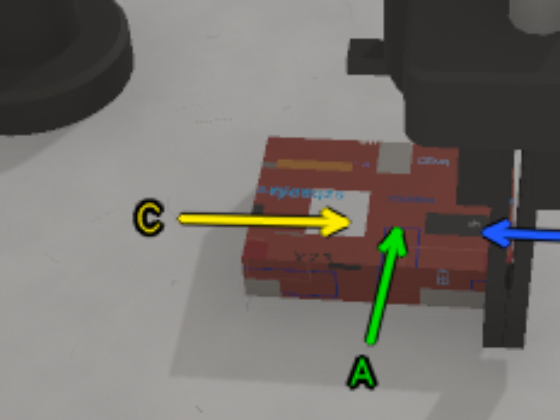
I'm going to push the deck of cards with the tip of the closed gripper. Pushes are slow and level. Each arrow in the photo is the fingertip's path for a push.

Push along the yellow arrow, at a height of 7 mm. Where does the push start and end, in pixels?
From (182, 218) to (344, 222)

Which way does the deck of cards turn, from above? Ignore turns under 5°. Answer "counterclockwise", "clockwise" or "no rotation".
no rotation
